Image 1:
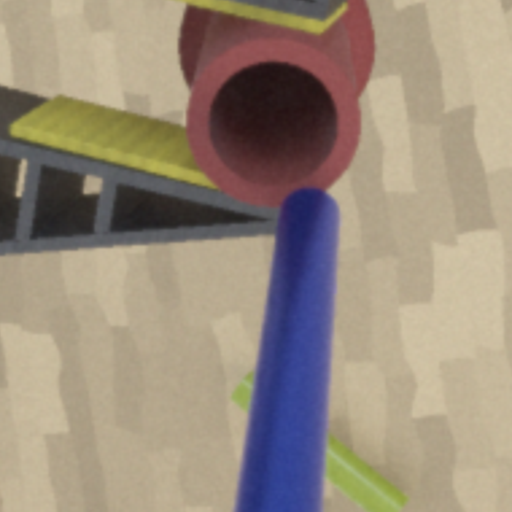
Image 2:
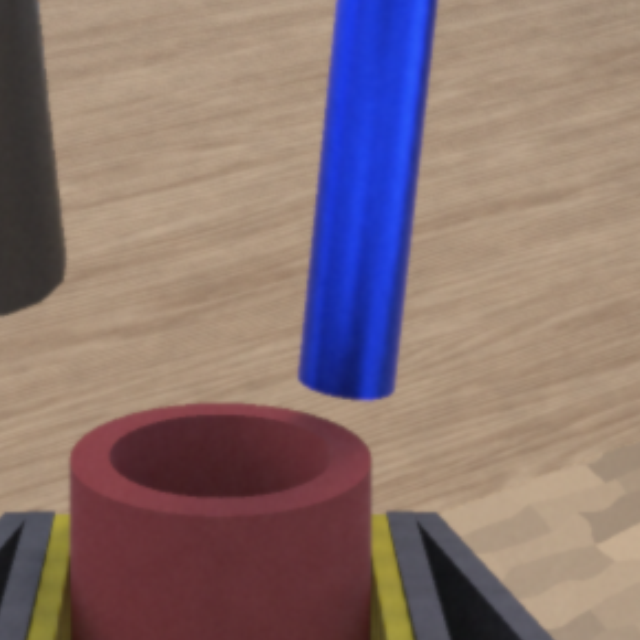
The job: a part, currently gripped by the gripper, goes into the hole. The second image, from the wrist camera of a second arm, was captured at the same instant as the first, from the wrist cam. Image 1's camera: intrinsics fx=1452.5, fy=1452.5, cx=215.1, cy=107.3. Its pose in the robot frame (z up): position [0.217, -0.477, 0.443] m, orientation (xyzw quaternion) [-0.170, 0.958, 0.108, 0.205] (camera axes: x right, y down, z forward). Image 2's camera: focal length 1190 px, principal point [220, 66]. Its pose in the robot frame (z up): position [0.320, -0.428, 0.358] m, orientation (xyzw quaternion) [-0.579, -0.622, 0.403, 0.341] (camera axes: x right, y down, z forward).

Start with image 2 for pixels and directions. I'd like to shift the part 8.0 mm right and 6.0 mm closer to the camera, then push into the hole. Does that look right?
No. That move goes the wrong way. Tilt the part's rear end 6 degrees left, pivoting on its tip. Move the part 8.0 mm left and 6.0 mm closer to the camera. Then guide it straight in.
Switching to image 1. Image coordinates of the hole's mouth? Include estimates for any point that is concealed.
[273, 124]
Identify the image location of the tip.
[309, 215]
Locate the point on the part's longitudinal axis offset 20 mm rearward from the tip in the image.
[299, 307]
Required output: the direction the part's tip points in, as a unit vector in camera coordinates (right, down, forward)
[0.11, -0.35, 0.93]
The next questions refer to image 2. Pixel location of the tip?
[346, 381]
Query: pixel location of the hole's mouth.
[220, 452]
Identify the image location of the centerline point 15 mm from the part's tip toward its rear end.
[369, 158]
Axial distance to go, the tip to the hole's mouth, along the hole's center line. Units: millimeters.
2.6 mm
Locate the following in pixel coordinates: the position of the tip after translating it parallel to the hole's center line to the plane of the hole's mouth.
[345, 421]
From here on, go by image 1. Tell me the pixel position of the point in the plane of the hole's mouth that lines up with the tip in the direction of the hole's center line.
[309, 206]
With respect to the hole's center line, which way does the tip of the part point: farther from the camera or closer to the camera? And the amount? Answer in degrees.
5 degrees closer
